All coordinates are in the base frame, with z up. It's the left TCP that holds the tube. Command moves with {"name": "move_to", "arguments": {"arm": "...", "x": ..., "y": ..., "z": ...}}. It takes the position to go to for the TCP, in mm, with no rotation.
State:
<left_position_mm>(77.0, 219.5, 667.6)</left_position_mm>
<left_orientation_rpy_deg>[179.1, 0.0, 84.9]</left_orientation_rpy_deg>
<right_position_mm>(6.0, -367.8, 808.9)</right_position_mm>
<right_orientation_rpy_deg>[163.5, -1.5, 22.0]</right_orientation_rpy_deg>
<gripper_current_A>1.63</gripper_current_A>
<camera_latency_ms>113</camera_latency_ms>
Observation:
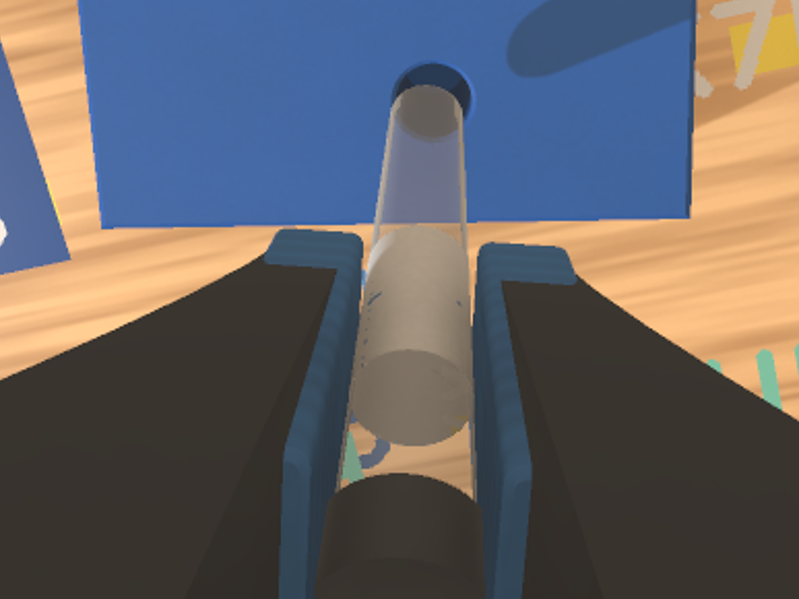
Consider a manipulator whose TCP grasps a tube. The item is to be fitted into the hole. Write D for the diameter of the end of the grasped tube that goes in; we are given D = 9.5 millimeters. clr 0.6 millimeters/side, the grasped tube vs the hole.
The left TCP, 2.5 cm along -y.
{"name": "move_to", "arguments": {"arm": "left", "x": 77.0, "y": 194.5, "z": 667.6}}
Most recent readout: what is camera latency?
113 ms
